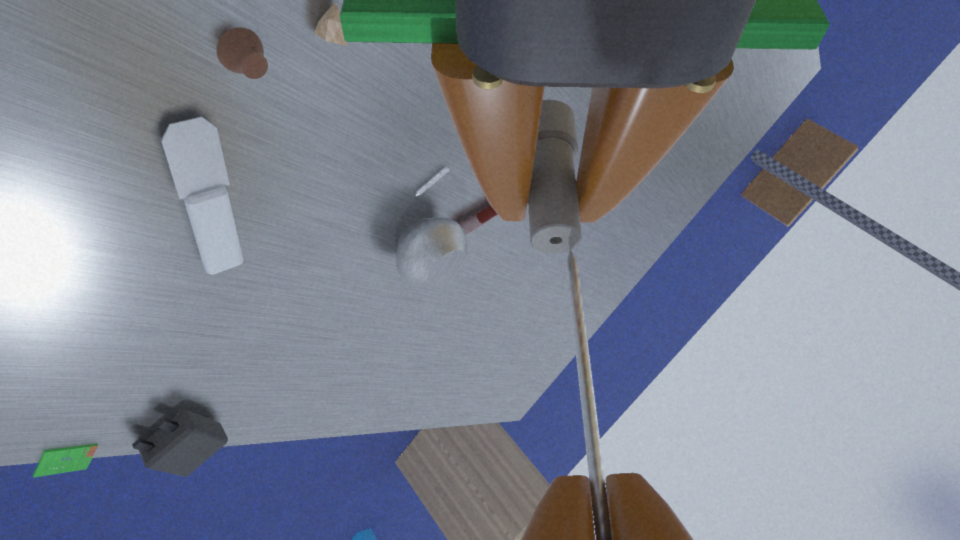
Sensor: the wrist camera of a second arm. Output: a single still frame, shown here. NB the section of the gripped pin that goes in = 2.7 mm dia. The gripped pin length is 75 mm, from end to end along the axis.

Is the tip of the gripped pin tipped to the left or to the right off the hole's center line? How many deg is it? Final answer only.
1° left

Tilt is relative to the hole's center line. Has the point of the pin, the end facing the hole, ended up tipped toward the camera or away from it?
Away from it

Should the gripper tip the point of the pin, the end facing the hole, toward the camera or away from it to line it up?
Toward the camera

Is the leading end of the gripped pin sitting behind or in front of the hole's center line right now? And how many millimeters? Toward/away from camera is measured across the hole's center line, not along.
4.5 mm behind

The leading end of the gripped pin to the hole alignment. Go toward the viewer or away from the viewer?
Toward

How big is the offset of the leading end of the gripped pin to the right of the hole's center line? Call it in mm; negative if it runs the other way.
3.2
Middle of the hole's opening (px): (555, 240)
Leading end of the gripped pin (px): (570, 250)
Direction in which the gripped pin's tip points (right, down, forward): [0.01, -0.75, 0.66]
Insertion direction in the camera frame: [0.00, -0.85, 0.52]
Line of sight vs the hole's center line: 56°

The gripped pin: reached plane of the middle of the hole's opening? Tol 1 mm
Yes
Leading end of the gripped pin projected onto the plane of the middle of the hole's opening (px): (570, 249)
